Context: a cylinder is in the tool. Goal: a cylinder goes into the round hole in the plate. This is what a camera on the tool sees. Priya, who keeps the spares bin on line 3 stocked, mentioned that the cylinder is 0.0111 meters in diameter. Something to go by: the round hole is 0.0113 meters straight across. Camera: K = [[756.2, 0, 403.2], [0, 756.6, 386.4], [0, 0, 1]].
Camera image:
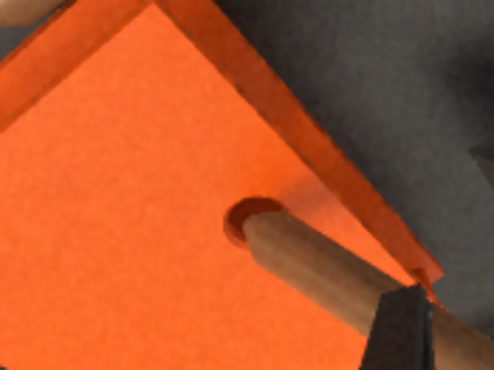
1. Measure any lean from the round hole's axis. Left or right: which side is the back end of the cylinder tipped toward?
Right
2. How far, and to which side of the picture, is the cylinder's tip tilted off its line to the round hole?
34° to the left
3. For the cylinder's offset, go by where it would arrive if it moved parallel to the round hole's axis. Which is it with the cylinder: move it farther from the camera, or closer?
Move it farther from the camera, 3.3 mm.
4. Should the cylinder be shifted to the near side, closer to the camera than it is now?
No
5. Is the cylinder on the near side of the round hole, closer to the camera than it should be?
Yes
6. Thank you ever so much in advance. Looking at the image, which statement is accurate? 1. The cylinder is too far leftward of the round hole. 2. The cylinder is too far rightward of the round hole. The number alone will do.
1
